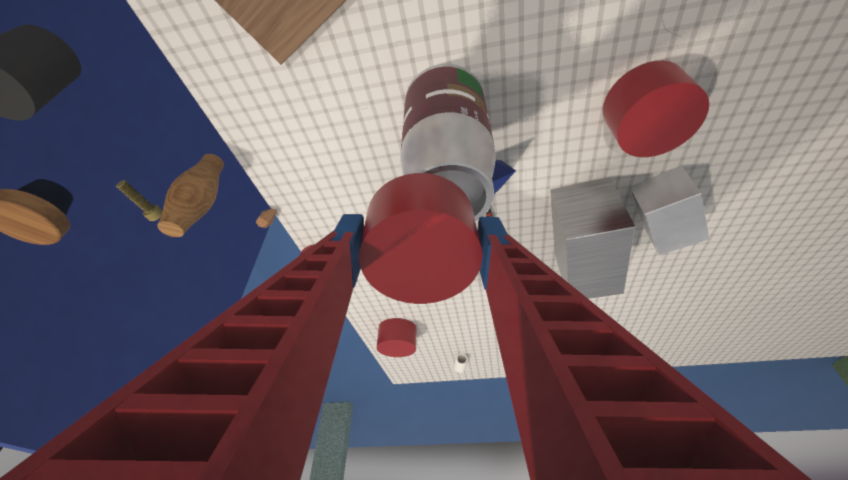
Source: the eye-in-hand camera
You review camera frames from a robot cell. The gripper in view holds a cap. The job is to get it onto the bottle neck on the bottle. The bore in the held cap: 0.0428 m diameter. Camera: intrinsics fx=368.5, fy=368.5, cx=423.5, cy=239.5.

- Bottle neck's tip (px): [449, 199]
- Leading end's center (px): [420, 220]
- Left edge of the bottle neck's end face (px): [407, 200]
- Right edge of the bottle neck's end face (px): [492, 198]
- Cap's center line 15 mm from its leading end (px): [420, 241]
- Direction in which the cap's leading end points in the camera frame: [-0.02, -0.61, 0.79]
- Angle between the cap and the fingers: 12 degrees
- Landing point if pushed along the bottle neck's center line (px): [420, 198]
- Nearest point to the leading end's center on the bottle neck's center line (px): [450, 221]
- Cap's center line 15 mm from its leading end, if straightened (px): [419, 246]
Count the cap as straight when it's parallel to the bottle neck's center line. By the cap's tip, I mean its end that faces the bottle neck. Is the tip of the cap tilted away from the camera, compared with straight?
Yes
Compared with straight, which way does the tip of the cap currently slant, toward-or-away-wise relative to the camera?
Away from the camera
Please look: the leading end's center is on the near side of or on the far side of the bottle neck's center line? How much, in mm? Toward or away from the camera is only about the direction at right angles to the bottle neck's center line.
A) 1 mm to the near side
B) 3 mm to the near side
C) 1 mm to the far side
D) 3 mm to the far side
A
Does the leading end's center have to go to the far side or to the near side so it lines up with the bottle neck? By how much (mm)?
Far side, 1 mm
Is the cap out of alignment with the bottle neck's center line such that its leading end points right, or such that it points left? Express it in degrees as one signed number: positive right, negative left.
-2
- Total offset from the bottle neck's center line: 14 mm
